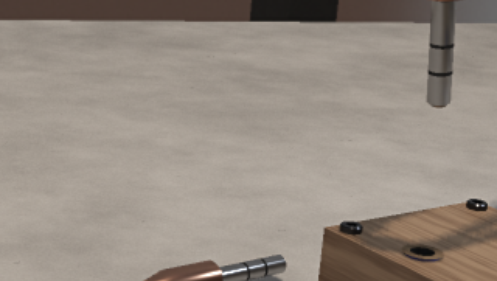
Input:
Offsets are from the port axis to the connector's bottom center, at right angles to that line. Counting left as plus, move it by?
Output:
-1 mm

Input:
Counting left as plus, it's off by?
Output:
1 mm

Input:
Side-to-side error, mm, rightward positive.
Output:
-1 mm

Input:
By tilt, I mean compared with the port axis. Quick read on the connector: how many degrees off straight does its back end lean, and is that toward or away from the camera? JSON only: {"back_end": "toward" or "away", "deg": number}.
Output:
{"back_end": "toward", "deg": 7}

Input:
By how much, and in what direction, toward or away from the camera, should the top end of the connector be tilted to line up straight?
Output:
7° away from the camera

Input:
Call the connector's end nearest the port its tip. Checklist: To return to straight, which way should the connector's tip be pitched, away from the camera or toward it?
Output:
The tip should be pitched 7° toward the camera.

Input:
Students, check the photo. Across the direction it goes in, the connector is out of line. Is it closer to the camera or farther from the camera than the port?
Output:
Closer

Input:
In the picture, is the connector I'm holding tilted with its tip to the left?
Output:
No

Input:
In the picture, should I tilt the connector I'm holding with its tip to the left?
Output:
Yes
